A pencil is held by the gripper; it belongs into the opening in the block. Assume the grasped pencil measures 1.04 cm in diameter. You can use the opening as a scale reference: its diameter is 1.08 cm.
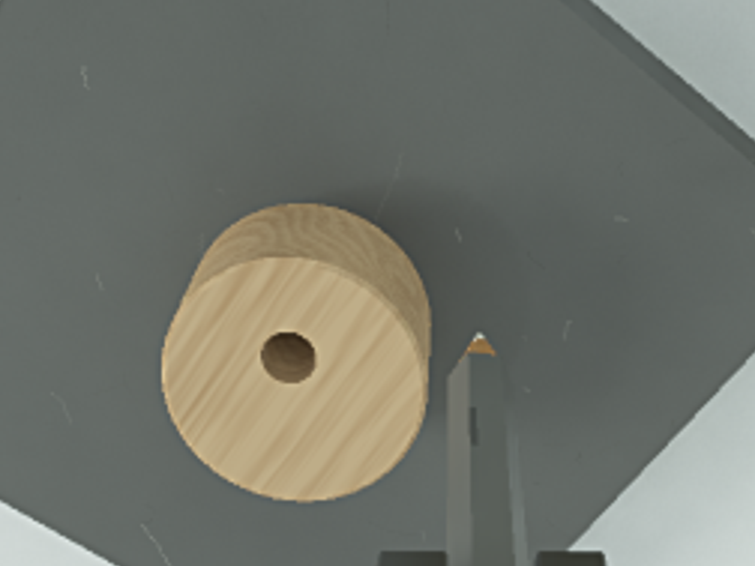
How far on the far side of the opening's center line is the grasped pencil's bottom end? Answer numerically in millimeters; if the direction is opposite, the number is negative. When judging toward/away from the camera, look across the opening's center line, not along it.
-21.3
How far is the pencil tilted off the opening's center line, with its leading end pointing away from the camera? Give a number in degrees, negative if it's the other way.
0
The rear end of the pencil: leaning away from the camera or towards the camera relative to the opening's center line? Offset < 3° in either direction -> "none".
none
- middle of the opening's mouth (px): x=288, y=358
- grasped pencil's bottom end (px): x=479, y=336
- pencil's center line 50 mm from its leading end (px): x=484, y=481
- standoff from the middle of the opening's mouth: 25.8 mm
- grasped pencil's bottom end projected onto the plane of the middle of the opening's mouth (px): x=478, y=280
